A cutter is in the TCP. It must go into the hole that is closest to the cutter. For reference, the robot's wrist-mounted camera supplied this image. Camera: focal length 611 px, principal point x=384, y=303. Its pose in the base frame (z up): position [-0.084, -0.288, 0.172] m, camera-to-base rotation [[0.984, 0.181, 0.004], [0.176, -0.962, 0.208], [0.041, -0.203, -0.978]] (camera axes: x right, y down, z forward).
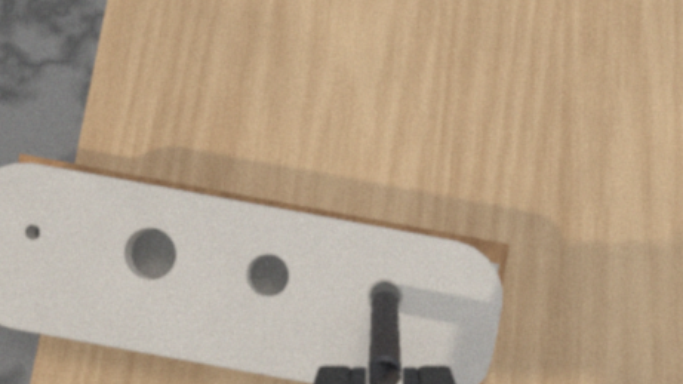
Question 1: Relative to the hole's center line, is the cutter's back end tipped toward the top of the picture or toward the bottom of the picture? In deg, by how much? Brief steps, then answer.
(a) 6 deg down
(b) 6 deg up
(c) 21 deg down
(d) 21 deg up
Leading end at x=384, y=302
30 mm back along its center line: x=384, y=369
If it were straight, that would be at x=383, y=313
The difference has a component of 57.6 px toward the bottom of the picture
At about 5.27 px/mm, that's 57.6 / 5.27 = 10.9 mm
Its back end leans asin(10.9 / 30) = 21° that way, so its leading end points toward the top of the picture
Final answer: c

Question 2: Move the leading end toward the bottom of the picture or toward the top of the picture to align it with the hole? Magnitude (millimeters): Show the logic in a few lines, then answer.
Leading end at x=384, y=302, hole at x=385, y=297
Gap along the axis ≈ 3.6 mm
Pushed straight in, it lands at x=384, y=301
Its miss has a component of 4.2 px toward the bottom of the picture
Scale that way ≈ 4.14 px/mm
Offset = 4.2 / 4.14 = 1.0 mm
Final answer: Up, 1.0 mm

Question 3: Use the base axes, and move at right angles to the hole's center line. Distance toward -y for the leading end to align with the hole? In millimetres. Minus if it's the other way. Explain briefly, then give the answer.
Move to the right ≈ 0.0 mm, along [0.98, 0.17, 0.05]
Move toward the bottom of the picture ≈ -1.0 mm, along [0.18, -0.94, -0.27]
y: 0.0 × 0.17 + -1.0 × -0.94 = 0.9 mm
Final answer: -0.9

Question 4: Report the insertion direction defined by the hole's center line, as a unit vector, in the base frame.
[0.00, 0.28, -0.96]

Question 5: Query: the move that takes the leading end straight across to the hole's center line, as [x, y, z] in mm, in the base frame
[-0.2, 1.0, 0.3]
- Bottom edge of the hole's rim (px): x=385, y=312
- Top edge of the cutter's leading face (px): x=384, y=292
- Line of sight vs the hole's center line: 4 deg
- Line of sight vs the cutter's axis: 25 deg
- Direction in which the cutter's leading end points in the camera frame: [0.00, -0.43, 0.90]
